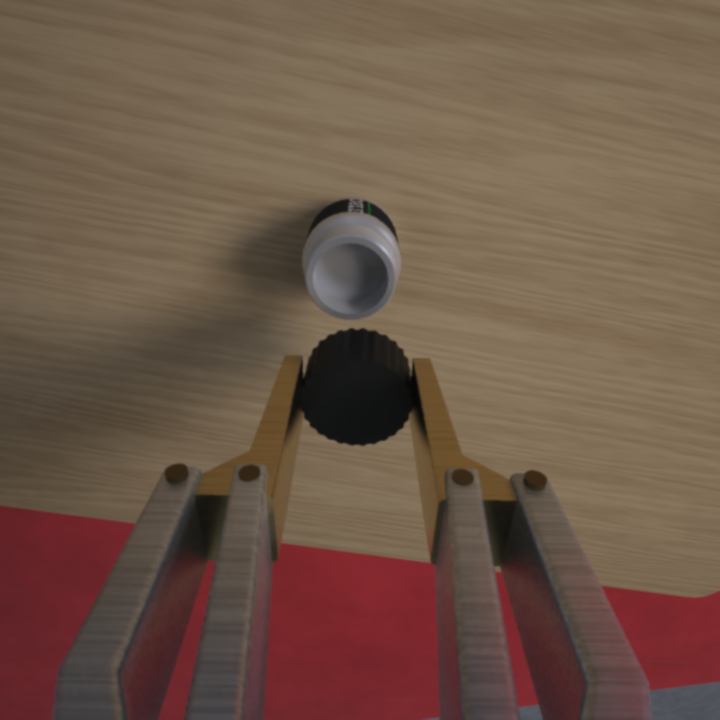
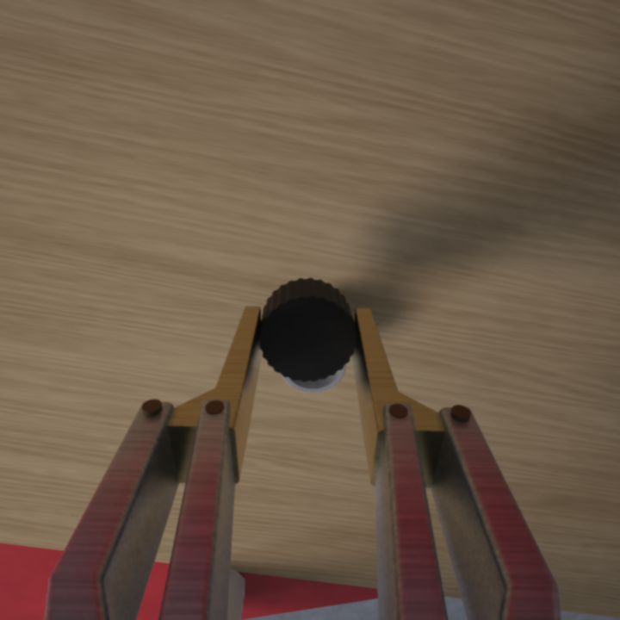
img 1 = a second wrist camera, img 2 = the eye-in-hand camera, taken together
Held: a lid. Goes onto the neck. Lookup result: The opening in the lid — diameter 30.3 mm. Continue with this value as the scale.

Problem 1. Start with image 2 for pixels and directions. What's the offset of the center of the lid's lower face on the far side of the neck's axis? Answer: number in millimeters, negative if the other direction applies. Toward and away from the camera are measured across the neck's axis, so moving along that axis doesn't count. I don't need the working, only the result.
-29.1
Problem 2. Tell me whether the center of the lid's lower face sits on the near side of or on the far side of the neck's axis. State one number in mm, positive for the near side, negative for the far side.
+29.1
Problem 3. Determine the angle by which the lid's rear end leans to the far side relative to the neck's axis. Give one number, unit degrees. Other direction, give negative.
-3
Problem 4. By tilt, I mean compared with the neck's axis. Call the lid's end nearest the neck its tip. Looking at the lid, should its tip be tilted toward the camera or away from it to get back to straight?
toward
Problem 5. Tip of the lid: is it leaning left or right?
Left.
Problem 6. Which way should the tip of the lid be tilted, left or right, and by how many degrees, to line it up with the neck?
Right, 2 degrees
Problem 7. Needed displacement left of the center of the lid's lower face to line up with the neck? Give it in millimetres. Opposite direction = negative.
-2.6
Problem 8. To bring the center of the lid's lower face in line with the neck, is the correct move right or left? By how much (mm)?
2.6 mm right
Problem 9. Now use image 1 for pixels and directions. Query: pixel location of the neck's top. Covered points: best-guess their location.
x=350, y=279
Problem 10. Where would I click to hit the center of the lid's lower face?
x=358, y=372
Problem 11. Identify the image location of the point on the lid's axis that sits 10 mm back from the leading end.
x=356, y=390
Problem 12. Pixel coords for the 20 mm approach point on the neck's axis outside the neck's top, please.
x=349, y=307
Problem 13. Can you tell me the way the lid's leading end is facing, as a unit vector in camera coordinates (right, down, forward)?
[0.05, -0.56, 0.83]
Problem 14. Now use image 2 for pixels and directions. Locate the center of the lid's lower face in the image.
x=306, y=319
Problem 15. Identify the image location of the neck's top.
x=312, y=367
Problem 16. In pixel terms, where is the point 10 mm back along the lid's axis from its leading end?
x=307, y=331
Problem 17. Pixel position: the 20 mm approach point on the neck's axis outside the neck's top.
x=312, y=397
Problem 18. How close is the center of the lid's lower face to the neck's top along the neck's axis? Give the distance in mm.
9.0 mm
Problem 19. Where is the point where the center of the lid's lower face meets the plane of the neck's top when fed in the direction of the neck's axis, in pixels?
x=306, y=308
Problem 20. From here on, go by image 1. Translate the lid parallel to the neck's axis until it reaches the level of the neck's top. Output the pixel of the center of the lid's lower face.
x=358, y=358
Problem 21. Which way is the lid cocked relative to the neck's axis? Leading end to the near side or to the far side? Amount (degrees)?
3° to the near side
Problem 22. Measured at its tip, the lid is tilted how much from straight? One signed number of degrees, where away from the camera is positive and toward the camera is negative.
-3°
